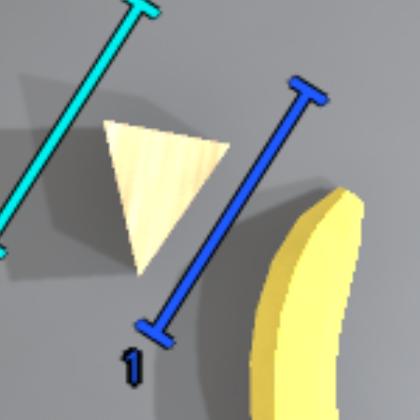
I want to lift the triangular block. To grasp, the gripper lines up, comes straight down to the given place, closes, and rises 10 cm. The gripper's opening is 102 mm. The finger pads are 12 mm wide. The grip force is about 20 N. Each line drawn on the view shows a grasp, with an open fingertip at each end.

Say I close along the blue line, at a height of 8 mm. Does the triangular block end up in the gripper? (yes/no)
no
